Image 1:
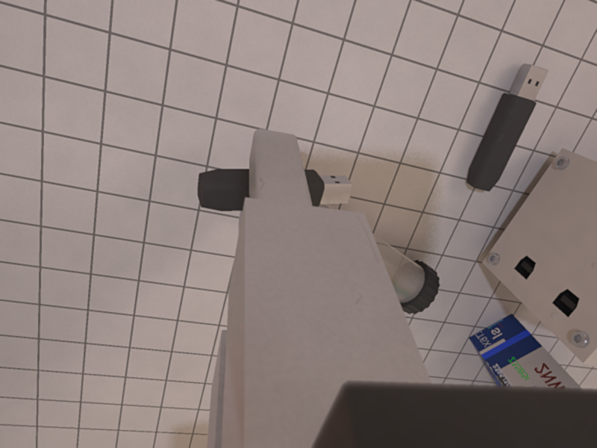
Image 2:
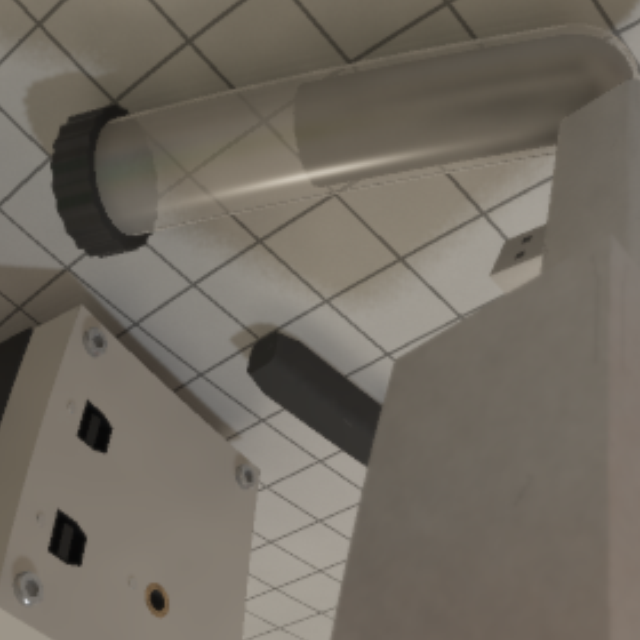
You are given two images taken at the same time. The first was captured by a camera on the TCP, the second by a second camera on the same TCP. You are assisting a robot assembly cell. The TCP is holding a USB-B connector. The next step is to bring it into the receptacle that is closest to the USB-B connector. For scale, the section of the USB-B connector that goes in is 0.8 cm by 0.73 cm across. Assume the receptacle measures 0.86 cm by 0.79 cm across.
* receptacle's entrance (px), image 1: [525, 266]
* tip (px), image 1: [346, 188]
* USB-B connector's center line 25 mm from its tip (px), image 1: [280, 189]
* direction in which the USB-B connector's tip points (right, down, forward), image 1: [0.90, -0.05, 0.43]
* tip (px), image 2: [510, 274]
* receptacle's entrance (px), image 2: [95, 429]
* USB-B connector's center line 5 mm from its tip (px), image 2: [534, 265]
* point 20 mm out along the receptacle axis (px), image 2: [169, 399]
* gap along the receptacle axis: 87.3 mm
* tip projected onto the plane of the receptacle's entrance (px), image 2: [109, 428]
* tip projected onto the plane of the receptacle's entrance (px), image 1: [526, 257]
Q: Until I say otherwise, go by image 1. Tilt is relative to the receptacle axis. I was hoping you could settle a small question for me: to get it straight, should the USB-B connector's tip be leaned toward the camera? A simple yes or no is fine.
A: Yes
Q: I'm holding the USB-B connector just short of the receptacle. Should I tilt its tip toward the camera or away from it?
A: Toward the camera.
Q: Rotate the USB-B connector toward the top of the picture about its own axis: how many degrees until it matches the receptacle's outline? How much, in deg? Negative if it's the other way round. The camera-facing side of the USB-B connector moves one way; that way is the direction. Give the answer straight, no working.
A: 9
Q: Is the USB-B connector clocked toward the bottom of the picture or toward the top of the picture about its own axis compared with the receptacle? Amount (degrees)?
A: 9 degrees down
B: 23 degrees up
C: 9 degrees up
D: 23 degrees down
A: A
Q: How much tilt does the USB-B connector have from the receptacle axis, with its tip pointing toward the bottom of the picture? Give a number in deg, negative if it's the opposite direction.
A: -18
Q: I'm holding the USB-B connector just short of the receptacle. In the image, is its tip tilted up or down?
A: Up
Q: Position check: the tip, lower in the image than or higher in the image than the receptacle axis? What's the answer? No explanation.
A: higher
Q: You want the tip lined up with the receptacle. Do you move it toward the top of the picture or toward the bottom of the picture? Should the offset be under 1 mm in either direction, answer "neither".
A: down
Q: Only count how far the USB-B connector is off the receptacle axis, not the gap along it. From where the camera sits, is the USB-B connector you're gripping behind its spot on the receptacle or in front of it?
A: Behind
